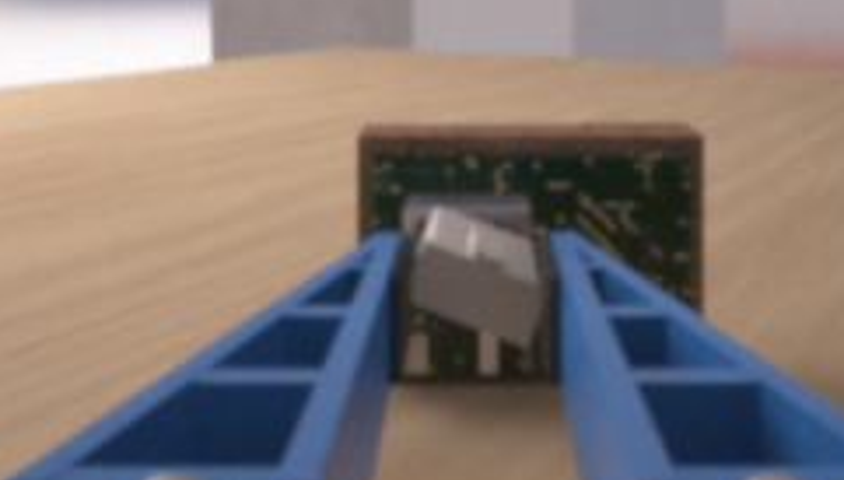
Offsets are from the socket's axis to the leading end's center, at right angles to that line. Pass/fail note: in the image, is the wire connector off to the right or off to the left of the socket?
Off to the right

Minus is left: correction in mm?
-1 mm

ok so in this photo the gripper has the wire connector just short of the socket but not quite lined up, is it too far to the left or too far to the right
too far to the right

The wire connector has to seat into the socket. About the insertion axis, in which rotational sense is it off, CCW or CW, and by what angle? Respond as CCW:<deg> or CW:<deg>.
CW:21

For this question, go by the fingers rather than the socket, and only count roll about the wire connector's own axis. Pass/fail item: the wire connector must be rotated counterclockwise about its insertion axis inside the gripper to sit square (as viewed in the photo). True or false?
True

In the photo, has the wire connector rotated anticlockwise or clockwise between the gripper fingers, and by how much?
It has rotated 21° clockwise between the fingers.

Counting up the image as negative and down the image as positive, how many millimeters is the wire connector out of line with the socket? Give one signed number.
-1 mm
